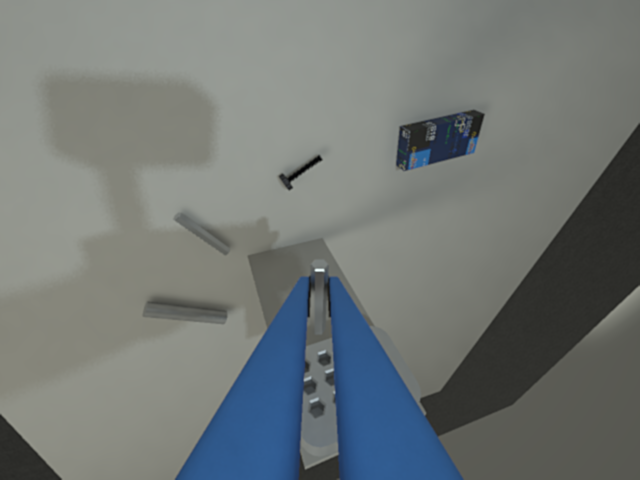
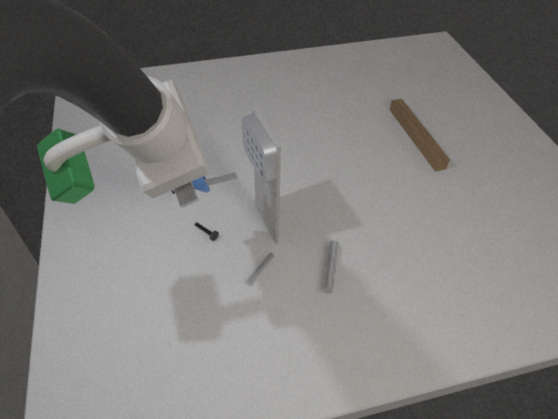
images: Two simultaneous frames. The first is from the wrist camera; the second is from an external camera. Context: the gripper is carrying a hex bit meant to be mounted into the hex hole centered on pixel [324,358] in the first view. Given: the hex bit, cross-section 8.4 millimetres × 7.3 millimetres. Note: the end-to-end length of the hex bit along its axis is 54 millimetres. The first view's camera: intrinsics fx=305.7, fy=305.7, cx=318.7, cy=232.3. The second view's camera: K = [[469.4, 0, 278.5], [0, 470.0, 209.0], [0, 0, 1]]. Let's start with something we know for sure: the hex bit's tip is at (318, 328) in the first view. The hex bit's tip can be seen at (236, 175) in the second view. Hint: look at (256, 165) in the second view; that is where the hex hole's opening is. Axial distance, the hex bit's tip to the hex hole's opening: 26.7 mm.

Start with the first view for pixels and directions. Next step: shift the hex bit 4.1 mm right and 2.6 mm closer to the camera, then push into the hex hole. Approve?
Not yet. Tilt the hex bit's back end 3 deg farther from the camera, pivoting on its tip. Roll it 20 deg counterclockwise, as seen from its back end. Then make that move, and push it straight in.
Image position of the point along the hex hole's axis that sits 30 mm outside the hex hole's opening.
(325, 329)
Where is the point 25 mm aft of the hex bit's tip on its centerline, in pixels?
(318, 302)
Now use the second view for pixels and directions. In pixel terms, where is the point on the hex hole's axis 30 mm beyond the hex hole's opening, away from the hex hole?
(232, 172)
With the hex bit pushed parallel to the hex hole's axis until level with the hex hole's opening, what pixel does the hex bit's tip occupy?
(257, 169)
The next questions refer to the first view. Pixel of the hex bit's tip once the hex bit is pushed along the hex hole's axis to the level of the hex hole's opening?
(318, 354)
